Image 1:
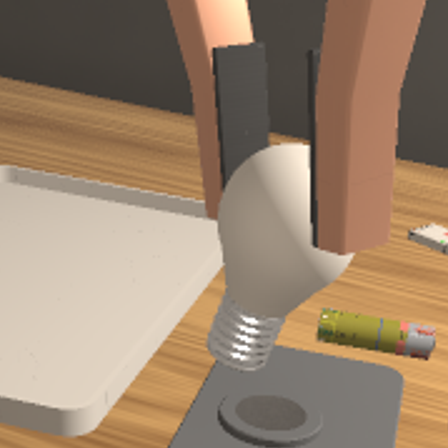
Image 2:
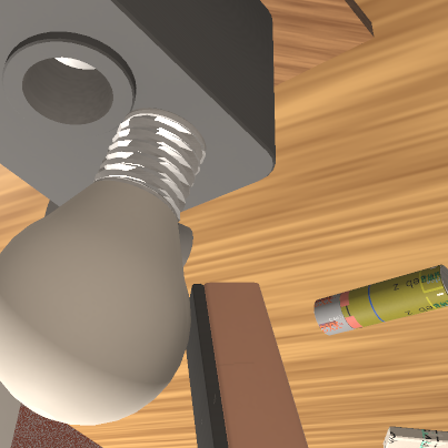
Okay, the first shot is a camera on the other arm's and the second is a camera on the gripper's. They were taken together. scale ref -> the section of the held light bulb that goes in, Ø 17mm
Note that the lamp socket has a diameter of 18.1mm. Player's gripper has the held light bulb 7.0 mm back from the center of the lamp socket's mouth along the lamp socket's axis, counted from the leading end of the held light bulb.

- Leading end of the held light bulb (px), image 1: [235, 352]
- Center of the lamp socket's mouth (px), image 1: [271, 412]
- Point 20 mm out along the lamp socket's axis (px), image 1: [281, 337]
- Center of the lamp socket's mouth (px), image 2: [67, 92]
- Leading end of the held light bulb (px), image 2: [164, 135]
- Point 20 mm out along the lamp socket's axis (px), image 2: [46, 171]
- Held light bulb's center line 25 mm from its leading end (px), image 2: [114, 248]
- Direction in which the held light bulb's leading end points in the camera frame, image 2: [0.40, -0.77, 0.50]
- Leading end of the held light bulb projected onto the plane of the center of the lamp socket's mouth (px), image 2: [167, 109]
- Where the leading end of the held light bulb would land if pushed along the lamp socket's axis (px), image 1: [232, 377]
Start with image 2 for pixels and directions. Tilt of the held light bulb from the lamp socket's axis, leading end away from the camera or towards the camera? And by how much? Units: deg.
9° towards
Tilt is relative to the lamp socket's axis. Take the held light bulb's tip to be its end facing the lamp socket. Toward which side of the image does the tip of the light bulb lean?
Right
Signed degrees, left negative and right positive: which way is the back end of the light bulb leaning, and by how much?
-13°
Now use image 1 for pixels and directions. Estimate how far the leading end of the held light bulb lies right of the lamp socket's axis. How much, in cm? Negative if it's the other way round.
-1.09
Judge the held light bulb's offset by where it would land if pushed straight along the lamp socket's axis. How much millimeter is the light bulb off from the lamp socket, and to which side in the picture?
10.9 mm to the left
